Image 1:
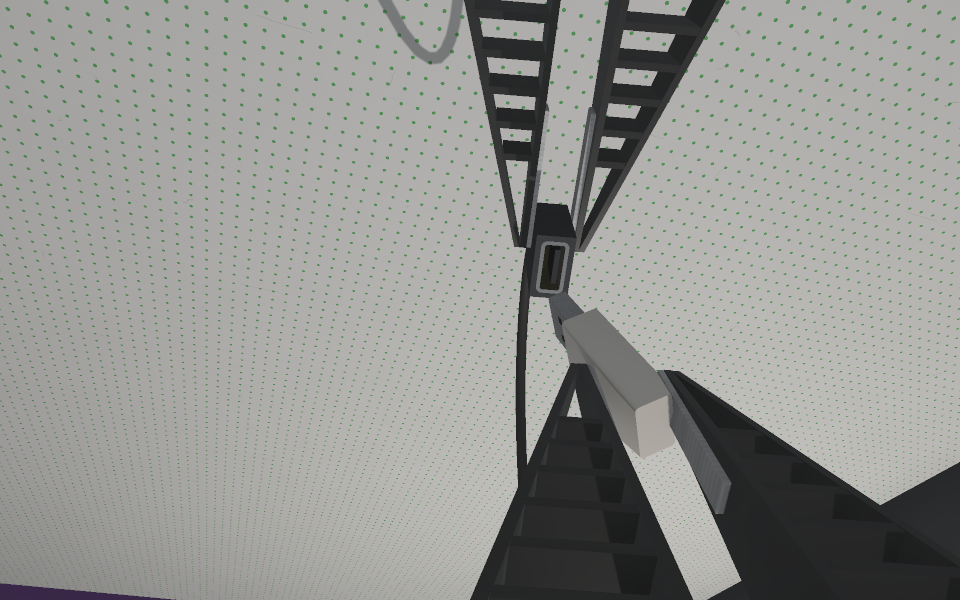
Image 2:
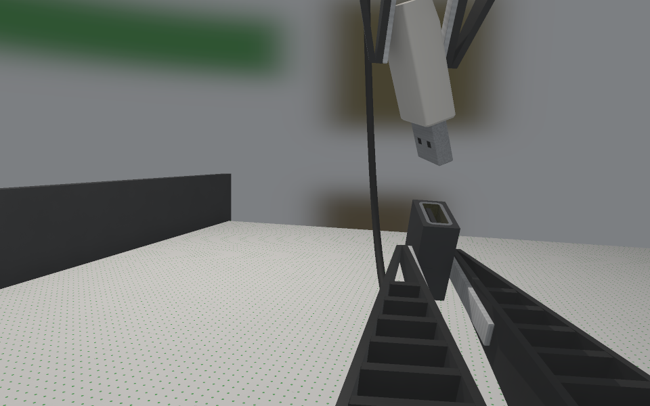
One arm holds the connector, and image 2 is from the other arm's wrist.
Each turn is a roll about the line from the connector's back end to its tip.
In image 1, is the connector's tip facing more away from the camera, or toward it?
away
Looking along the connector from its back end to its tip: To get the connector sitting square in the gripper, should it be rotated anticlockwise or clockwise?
clockwise
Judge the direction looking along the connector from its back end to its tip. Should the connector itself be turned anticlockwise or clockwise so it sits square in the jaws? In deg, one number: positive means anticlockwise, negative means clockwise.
-18
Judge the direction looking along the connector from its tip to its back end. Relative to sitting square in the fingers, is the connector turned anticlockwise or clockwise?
clockwise
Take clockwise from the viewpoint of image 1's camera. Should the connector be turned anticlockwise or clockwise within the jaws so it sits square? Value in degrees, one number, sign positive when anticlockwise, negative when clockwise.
-18
